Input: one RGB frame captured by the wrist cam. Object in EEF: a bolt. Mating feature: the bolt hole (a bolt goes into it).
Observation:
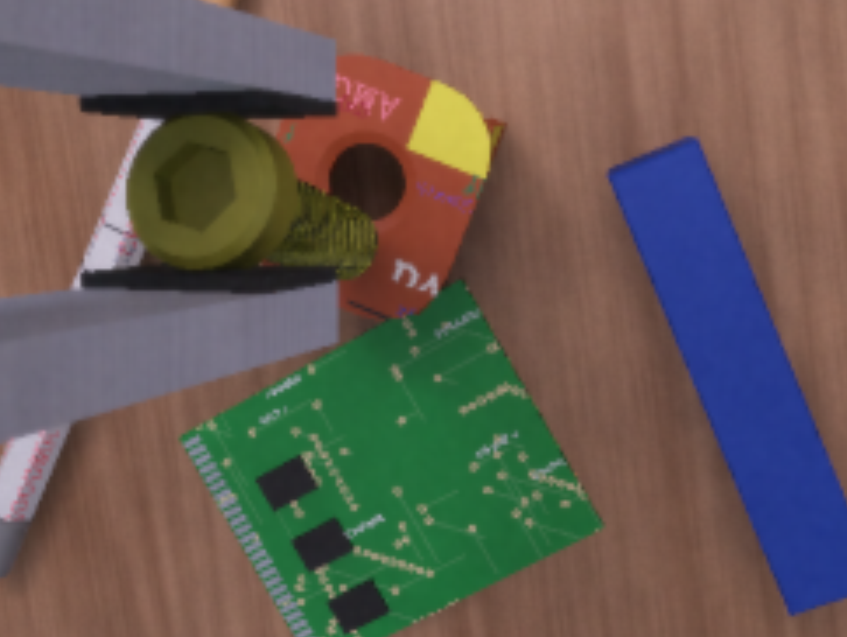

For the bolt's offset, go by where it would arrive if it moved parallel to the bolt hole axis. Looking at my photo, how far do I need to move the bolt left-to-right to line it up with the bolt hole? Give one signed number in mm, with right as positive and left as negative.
+1.6 mm
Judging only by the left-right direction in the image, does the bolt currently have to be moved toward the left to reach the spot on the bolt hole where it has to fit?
No
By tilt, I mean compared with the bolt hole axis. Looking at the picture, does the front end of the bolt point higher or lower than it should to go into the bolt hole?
lower
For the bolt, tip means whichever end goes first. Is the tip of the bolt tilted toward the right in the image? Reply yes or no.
yes
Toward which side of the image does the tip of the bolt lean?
Right
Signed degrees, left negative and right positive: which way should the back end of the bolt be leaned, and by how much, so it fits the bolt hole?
+6°
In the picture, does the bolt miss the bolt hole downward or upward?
It misses downward in the picture.
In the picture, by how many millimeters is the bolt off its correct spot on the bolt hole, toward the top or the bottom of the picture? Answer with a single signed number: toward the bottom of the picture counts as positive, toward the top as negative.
+8.8 mm
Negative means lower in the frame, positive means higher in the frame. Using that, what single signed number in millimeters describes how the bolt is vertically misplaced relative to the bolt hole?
-8.8 mm
